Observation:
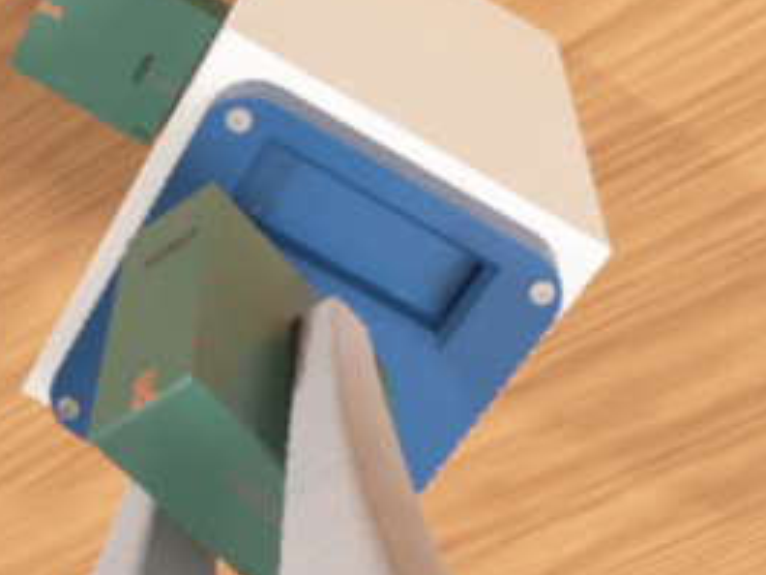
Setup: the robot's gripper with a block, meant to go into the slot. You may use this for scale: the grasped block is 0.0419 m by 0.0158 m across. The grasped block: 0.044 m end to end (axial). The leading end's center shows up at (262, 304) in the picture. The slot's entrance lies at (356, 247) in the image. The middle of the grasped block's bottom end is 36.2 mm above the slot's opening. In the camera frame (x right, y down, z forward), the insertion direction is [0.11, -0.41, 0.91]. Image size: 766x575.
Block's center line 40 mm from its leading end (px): (255, 497)
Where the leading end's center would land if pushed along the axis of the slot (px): (289, 204)
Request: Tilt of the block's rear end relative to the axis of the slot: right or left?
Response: Right
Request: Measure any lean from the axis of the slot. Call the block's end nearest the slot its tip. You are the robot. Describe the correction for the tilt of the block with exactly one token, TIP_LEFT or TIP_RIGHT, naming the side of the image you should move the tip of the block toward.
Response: TIP_RIGHT
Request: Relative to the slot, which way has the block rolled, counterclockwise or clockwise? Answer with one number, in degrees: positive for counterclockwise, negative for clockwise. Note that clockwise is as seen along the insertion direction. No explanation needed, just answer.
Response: -23
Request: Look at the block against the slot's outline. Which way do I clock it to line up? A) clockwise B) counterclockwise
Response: B
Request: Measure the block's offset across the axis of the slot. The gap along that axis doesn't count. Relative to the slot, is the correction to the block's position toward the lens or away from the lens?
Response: Away from the lens
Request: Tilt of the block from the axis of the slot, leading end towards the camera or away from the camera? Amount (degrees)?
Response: Towards, 6 deg
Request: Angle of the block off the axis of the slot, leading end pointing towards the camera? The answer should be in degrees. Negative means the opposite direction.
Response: 6
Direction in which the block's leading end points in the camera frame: [0.01, -0.52, 0.86]
